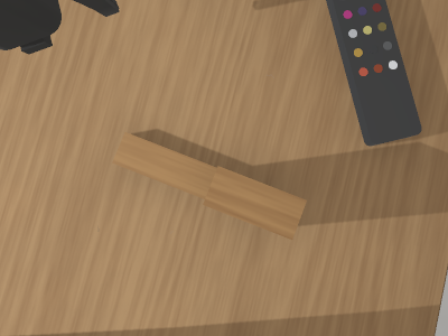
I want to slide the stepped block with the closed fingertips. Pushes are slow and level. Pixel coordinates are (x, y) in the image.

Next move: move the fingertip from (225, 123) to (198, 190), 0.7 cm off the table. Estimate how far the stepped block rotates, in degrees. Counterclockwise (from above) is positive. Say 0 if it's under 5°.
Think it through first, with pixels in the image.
In the image, it goes mostly down.
The center of mass is at (234, 193).
The push's line passes left of the center of mass.
Pushing down, left of the center of mass, turns it counterclockwise.
Answer: 27
